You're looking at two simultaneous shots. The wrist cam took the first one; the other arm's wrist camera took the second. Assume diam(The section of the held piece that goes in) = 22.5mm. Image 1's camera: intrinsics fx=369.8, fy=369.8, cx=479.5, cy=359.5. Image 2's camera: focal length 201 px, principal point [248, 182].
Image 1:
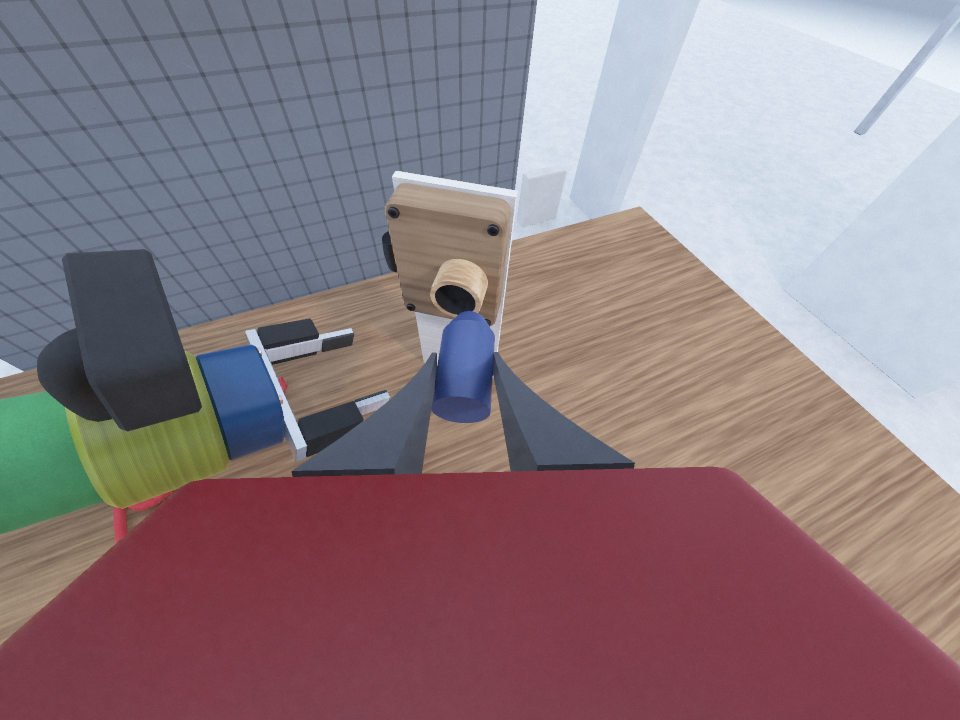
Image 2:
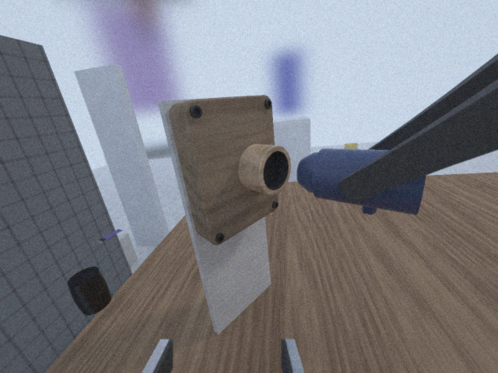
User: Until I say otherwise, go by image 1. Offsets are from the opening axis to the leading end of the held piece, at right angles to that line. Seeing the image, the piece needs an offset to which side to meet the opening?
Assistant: The left
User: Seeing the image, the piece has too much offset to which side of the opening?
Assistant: The right
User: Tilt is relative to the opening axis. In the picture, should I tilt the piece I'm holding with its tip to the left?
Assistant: No
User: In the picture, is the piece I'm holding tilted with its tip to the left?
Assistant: Yes
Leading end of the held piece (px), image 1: [470, 320]
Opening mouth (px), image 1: [455, 300]
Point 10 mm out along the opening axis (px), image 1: [450, 314]
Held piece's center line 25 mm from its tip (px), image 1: [466, 359]
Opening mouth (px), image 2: [276, 170]
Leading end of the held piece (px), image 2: [302, 171]
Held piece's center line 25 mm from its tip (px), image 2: [349, 176]
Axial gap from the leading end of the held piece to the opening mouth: 9.7 mm
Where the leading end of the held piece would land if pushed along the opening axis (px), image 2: [288, 169]
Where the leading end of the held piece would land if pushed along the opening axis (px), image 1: [474, 307]
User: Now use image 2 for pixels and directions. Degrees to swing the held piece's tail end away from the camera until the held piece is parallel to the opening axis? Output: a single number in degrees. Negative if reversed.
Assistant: -9
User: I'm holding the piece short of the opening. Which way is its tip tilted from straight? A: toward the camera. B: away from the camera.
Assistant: A
